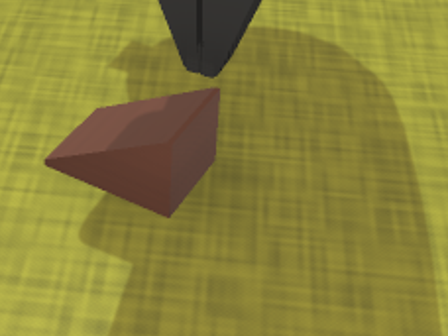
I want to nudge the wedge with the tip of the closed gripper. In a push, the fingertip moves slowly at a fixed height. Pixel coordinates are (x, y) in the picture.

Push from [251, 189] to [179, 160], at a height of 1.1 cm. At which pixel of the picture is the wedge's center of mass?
[148, 145]

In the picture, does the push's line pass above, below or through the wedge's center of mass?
Through it

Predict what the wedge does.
It slides along with almost no turn.
